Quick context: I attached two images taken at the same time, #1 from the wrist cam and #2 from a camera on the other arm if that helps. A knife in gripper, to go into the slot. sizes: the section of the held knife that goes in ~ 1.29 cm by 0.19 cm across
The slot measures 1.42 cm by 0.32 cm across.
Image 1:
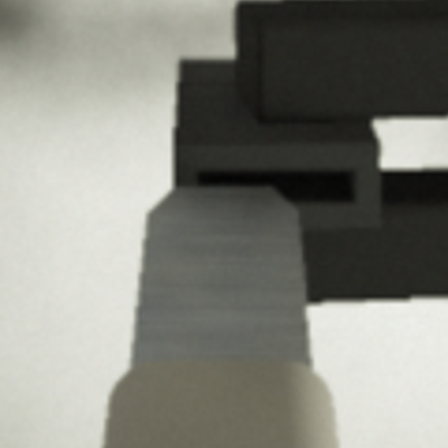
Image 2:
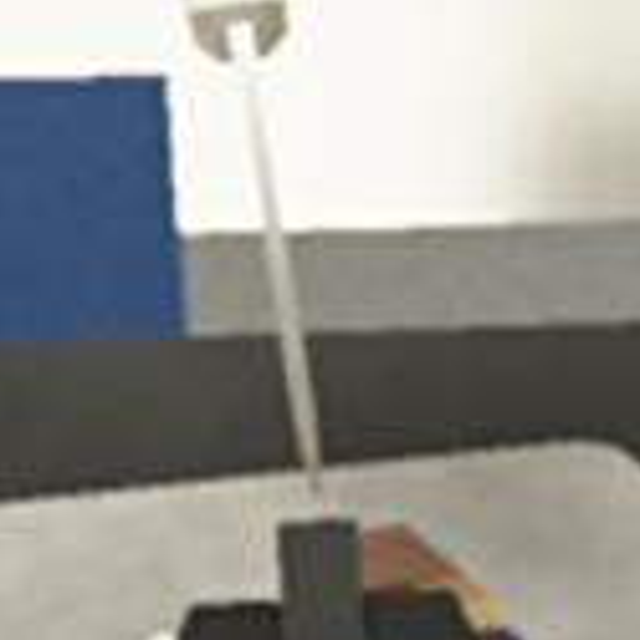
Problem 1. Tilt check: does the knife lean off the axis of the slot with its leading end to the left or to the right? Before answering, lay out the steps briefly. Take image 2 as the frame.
Leading end at [317, 495]
30 mm back along its center line: [269, 205]
If it were straight, that would be at [298, 202]
The difference has a component of 29.5 px to the left
At about 9.85 px/mm, that's 29.5 / 9.85 = 3.0 mm
Its back end leans asin(3.0 / 30) = 6° that way, so its leading end points to the right
Final answer: Right
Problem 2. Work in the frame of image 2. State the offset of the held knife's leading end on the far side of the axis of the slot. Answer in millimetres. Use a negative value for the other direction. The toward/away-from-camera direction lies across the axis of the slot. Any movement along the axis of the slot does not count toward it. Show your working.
Image 2: leading end at [317, 495], slot at [316, 521]
Image 1: leading end at [222, 191], slot at [276, 187]
Let g be the gap along the axis, d the offset away from image 2's camera, and s the offset to the right in image 2
s ≈ 0.2 mm
In image 2 it looks 2.7 mm out along the axis: 1.0 g + 0.03 d = 2.7
In image 1 it looks -4.8 mm across the axis (right is positive): -0.99 d + 0.13 s = -4.8
Solving: g = 2.6 mm, d = 4.9 mm
Final answer: 4.9
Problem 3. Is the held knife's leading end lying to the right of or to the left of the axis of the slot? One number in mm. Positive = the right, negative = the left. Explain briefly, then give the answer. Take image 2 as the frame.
Leading end at [317, 495], slot at [316, 521]
Gap along the axis ≈ 2.6 mm
Pushed straight in, it lands at [318, 520]
Its miss has a component of 2.3 px to the right
Scale that way ≈ 9.83 px/mm
Offset = 2.3 / 9.83 = 0.2 mm
Final answer: 0.2
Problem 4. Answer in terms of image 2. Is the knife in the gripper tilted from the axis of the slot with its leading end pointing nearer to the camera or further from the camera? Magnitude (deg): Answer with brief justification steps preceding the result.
If it were straight, the knife would be seen about 89° from end-on
It's seen about 90° from end-on
Its back end leans 90 - 89 = 1° further from the camera, so its leading end points nearer to the camera
Final answer: Nearer, 1 degree
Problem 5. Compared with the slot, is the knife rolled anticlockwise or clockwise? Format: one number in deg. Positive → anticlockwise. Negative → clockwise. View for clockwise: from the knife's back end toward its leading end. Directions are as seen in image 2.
0
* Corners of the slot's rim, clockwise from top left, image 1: [196, 170], [356, 169], [355, 203], [197, 204]
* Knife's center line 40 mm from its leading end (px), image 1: [221, 380]
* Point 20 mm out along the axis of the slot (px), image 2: [304, 321]
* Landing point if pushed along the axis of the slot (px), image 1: [221, 184]
